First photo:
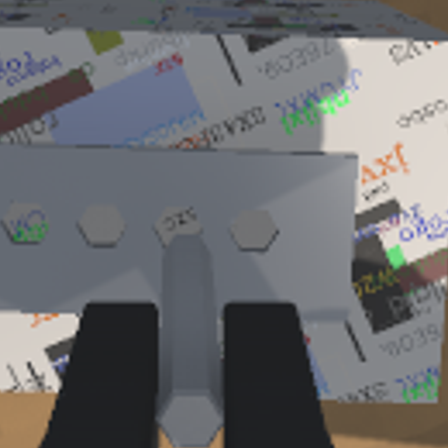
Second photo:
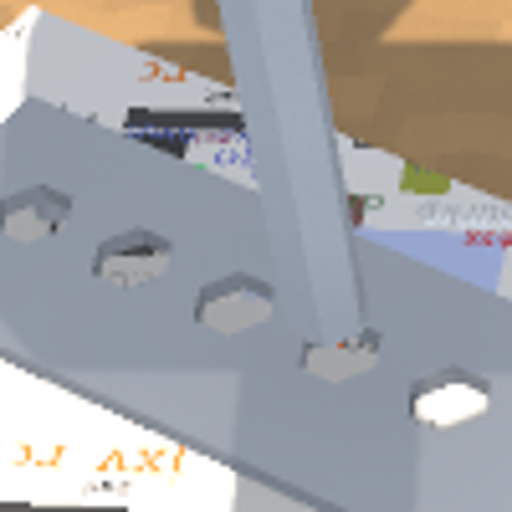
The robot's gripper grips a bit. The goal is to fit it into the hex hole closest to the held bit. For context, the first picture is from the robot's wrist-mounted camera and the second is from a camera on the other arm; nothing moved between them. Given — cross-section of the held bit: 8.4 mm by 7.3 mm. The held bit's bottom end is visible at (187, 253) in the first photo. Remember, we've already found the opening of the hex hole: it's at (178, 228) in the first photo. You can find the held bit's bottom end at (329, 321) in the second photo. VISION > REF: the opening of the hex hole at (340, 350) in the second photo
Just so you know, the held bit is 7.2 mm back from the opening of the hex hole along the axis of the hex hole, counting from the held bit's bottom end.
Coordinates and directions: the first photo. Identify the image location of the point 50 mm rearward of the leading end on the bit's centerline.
(189, 366)
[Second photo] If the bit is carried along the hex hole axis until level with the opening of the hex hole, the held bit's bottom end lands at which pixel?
(340, 371)
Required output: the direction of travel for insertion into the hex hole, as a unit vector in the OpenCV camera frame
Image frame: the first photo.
[0.00, -0.20, 0.98]
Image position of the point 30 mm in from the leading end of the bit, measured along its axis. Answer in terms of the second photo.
(283, 95)
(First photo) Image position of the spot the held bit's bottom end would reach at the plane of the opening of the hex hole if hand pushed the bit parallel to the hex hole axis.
(187, 241)
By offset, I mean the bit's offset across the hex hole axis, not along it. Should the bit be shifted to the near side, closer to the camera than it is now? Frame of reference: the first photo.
Yes
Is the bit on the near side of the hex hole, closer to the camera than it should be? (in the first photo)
No
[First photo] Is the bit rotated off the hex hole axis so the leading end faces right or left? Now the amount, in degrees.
Left, 1°
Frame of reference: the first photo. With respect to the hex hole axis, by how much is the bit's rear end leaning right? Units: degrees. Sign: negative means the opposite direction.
1
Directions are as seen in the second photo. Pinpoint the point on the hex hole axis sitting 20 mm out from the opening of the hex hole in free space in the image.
(308, 207)
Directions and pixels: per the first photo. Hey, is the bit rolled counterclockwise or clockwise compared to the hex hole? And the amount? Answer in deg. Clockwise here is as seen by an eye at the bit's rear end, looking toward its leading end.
Counterclockwise, 2°
